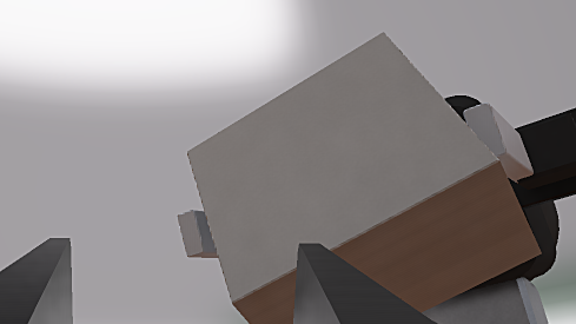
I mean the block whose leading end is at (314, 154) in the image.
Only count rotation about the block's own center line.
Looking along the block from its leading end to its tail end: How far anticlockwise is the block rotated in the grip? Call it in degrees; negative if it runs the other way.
18
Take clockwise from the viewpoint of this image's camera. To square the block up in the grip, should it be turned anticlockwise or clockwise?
Clockwise
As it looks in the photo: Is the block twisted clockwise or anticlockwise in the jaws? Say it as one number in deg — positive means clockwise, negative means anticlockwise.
-18
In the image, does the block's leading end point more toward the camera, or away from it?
Toward
